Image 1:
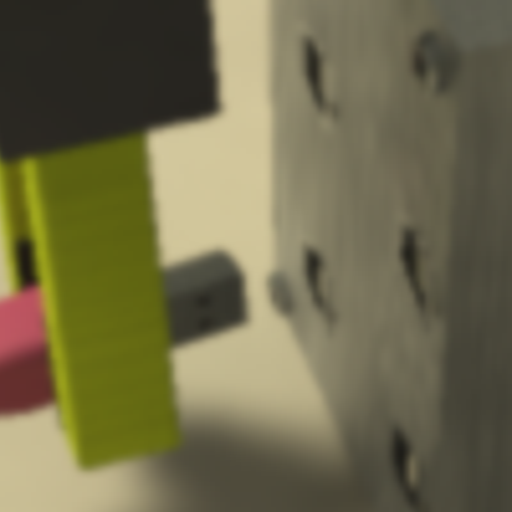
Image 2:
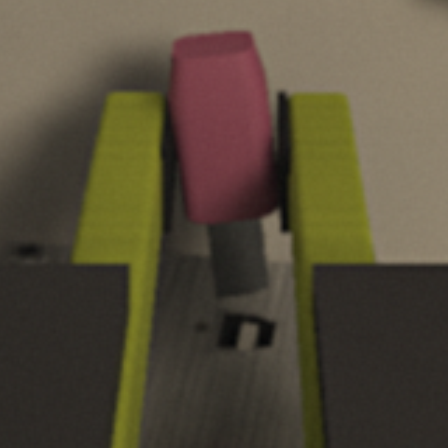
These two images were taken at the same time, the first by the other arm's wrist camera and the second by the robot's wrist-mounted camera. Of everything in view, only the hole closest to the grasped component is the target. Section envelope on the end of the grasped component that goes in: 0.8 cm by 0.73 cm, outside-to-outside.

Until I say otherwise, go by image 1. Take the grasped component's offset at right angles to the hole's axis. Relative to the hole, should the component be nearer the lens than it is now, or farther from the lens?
Farther
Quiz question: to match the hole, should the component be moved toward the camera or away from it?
Away from it
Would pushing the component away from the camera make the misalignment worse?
No
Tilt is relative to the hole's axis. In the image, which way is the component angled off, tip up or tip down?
Tip up
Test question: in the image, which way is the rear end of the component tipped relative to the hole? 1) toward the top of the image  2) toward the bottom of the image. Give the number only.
2
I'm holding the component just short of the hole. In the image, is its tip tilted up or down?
Up
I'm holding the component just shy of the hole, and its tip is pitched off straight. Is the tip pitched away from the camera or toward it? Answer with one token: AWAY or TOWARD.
AWAY
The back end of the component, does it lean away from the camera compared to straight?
No
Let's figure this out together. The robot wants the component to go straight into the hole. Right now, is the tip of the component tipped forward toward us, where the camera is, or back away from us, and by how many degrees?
Back away from us, 4 degrees.
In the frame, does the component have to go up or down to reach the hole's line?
It has to go down in the frame.
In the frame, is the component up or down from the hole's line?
It's up from the line in the frame.
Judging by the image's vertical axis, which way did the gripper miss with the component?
Up
